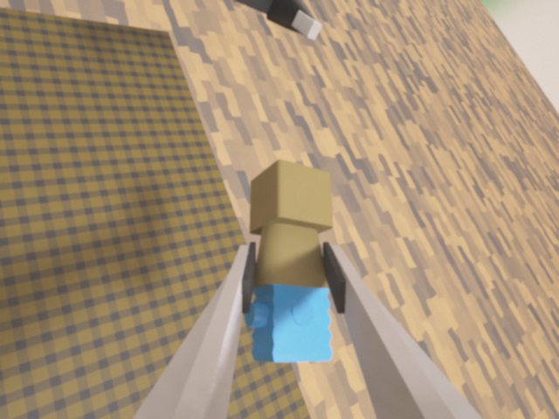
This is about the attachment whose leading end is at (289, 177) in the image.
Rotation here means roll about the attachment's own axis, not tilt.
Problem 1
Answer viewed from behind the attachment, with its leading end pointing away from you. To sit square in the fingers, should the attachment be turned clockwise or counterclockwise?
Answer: Counterclockwise
